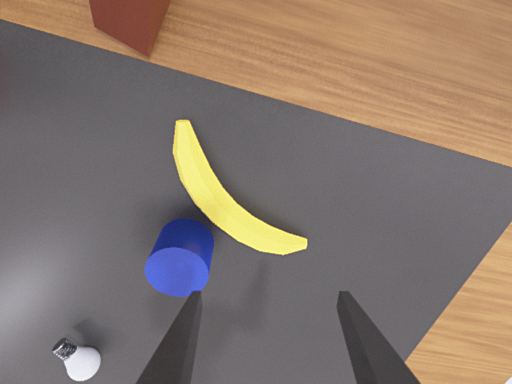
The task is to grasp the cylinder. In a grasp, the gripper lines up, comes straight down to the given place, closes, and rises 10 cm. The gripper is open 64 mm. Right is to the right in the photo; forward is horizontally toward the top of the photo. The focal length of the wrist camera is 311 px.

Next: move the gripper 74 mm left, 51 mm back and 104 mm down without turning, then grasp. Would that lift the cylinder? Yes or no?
Yes

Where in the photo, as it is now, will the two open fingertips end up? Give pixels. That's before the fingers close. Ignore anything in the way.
(136, 250) and (212, 250)

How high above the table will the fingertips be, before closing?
29 mm

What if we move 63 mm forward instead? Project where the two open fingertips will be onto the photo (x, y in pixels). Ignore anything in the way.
(188, 174) and (357, 175)

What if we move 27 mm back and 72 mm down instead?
(219, 250) and (308, 250)
